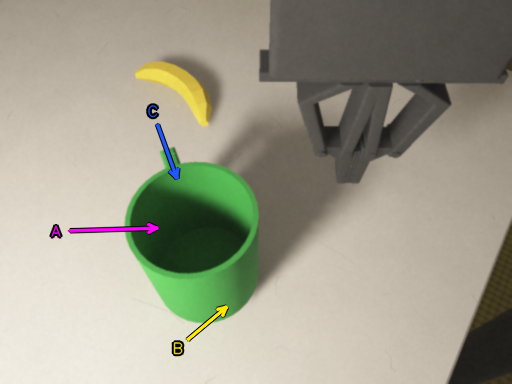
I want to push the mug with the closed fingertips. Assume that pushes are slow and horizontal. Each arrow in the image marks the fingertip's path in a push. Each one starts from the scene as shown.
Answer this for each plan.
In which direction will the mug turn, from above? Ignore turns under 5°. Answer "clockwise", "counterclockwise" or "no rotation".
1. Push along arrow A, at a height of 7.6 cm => no rotation
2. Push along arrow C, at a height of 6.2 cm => no rotation
